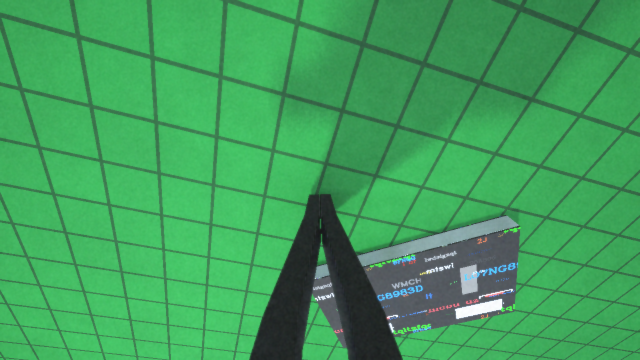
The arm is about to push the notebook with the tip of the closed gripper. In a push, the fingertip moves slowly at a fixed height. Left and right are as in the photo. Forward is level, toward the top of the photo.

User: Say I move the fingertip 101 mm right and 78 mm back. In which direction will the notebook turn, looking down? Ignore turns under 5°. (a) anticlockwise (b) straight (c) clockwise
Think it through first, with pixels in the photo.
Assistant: The push goes from [320, 207] to [443, 285].
In the photo, it goes mostly right.
The center of mass is at [413, 290].
The push's line passes above the center of mass.
Pushing right, above the center of mass, turns it clockwise.
Answer: c

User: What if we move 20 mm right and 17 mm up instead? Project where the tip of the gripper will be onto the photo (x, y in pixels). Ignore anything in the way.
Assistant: [354, 224]

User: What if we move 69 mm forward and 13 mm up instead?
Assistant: [320, 99]

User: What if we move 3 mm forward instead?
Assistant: [320, 204]
